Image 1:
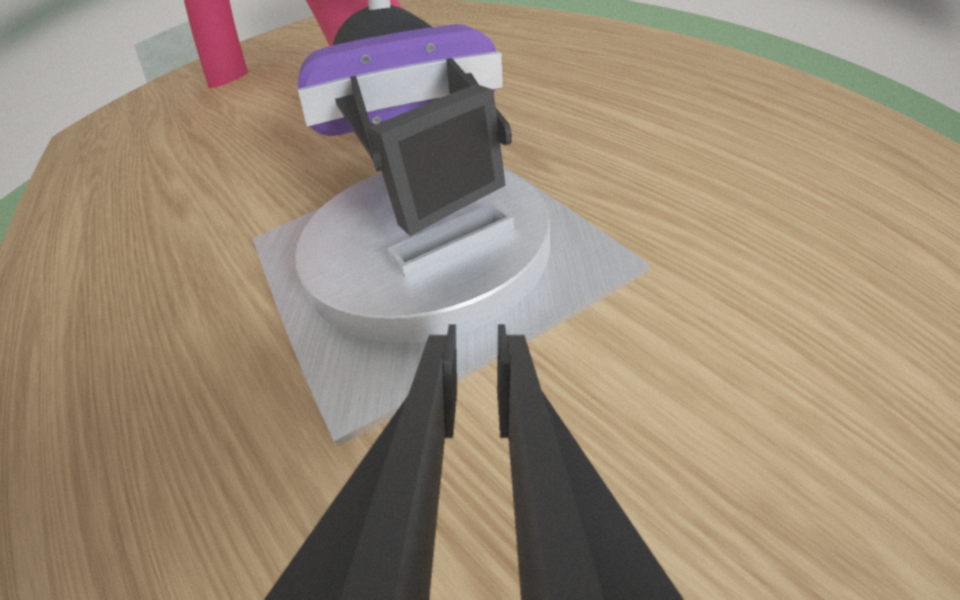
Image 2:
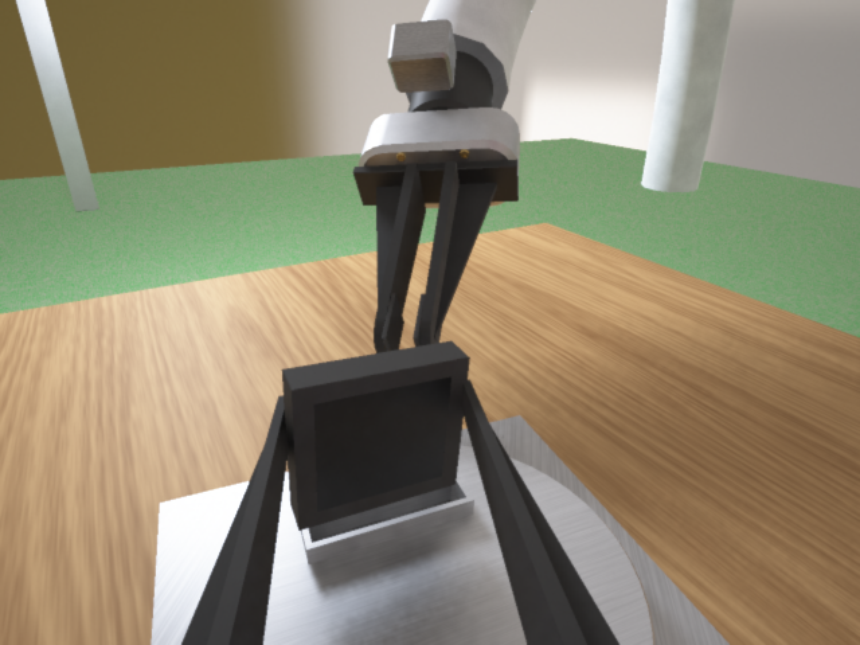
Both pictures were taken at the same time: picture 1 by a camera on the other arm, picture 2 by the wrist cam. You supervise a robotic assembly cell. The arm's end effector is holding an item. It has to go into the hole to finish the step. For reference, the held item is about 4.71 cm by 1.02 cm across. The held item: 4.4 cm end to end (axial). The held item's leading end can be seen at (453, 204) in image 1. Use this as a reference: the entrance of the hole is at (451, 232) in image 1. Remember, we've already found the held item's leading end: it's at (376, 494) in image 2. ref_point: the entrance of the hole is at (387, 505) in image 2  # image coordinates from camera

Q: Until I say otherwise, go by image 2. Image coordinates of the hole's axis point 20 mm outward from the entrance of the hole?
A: (385, 454)
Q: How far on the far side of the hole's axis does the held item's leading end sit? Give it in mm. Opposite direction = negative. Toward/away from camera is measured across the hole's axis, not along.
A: -5
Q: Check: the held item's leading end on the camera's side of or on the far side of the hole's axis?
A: camera's side
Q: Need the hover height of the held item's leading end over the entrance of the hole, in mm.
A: 9 mm
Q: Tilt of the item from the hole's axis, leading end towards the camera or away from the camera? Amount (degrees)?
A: towards, 1°
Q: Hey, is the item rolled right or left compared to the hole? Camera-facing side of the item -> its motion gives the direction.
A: right
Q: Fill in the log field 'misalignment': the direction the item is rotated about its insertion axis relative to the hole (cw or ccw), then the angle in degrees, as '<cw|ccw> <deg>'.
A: ccw 4
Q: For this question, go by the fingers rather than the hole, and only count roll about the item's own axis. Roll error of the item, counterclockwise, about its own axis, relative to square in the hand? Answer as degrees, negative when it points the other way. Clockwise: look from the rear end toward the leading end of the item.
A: 18
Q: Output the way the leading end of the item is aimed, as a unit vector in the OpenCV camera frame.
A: [-0.07, 0.90, 0.43]
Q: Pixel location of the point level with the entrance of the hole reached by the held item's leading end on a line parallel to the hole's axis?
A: (377, 518)
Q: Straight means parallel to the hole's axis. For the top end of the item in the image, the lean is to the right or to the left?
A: right
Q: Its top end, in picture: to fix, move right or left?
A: left
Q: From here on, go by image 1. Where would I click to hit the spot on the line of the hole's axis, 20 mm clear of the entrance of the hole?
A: (444, 190)
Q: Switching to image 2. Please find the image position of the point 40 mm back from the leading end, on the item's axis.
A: (379, 376)
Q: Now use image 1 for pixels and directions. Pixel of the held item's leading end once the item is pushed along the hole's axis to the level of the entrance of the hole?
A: (456, 223)
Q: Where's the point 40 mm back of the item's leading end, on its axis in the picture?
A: (434, 116)
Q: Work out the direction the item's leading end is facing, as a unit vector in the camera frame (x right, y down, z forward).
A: [0.14, 0.69, 0.71]
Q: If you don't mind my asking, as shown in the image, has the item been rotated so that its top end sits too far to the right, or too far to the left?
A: Its top end sits 3° too far to the left.
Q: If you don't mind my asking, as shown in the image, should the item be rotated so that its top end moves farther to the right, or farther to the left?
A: Its top end should move 3° farther to the right.
